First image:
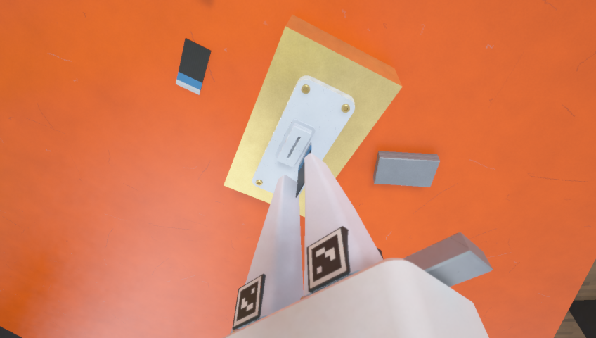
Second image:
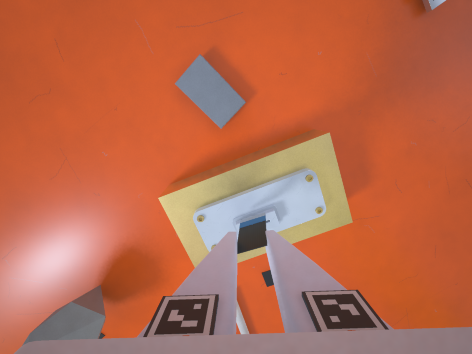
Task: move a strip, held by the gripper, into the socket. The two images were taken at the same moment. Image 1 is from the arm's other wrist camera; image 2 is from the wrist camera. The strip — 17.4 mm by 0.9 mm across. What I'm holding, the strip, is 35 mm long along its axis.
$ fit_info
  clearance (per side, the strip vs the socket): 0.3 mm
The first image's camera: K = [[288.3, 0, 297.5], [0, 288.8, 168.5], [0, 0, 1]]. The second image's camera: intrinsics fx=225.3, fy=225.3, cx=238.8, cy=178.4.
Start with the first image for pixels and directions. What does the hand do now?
Swing the strip's tail end 8° farther from the camera, pivoting on its tip. Shift the strip 7.8 mm left and 1.5 mm closer to the camera. Then push it straight in.

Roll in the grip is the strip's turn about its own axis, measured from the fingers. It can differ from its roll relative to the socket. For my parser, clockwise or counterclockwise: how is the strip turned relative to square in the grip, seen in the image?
counterclockwise

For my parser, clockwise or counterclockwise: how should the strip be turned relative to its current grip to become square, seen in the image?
clockwise
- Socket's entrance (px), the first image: [293, 148]
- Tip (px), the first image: [305, 153]
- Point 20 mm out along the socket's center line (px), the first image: [289, 168]
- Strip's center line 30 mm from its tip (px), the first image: [303, 180]
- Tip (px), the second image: [252, 216]
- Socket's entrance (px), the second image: [257, 225]
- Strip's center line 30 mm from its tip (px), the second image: [251, 244]
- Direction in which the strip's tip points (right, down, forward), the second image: [0.08, -0.34, 0.94]
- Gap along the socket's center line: 1.6 mm
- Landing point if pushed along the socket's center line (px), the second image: [252, 215]
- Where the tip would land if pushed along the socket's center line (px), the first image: [305, 152]
